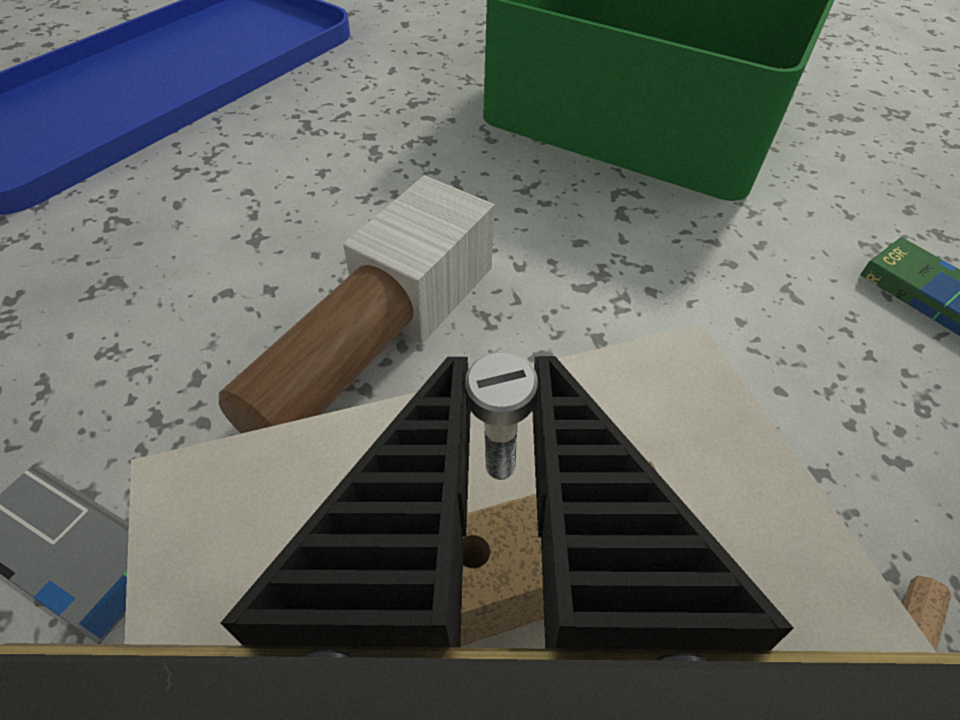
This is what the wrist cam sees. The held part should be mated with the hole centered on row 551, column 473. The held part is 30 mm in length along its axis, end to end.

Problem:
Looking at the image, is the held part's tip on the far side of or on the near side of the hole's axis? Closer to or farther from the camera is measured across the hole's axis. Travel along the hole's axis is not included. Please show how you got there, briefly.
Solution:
Leading end at (500, 466), hole at (473, 551)
Gap along the axis ≈ 21.4 mm
Pushed straight in, it lands at (495, 513)
Its miss has a component of 39.5 px to the far side
Scale that way ≈ 4.39 px/mm
Offset = 39.5 / 4.39 = 9.0 mm
So: far side
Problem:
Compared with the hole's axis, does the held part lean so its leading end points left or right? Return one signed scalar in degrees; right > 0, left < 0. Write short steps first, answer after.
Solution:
Leading end at (500, 466)
30 mm back along its center line: (501, 379)
If it were straight, that would be at (510, 373)
The difference has a component of 8.2 px left
At about 6.36 px/mm, that's 8.2 / 6.36 = 1.3 mm
Its rear end leans asin(1.3 / 30) = 2° that way, so its leading end points right
So: 2
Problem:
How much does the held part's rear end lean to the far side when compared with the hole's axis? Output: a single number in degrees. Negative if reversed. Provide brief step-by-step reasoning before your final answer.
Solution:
If it were straight, the held part would be seen about 29° from end-on
It's seen about 27° from end-on
Its rear end leans 29 - 27 = 2° to the near side, so its leading end points to the far side
So: -2
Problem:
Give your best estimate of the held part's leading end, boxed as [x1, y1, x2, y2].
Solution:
[485, 453, 515, 480]
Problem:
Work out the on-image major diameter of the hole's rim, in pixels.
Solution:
34 px
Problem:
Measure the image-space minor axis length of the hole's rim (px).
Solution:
33 px
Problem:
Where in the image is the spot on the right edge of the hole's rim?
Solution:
(490, 552)
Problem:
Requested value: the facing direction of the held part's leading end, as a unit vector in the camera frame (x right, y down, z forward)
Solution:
[0.02, 0.60, 0.80]
